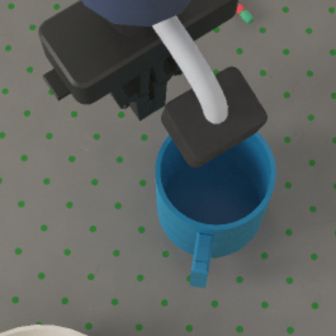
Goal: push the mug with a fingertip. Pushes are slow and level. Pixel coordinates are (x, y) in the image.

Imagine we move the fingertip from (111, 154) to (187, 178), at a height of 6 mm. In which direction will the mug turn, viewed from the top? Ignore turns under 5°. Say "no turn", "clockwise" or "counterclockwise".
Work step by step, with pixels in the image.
In the image, it goes mostly right.
The center of mass is at (211, 200). Projected to the push's height, it's at (209, 211).
The push's line passes above the center of mass.
Pushing right, above the center of mass, turns it clockwise.
Answer: clockwise
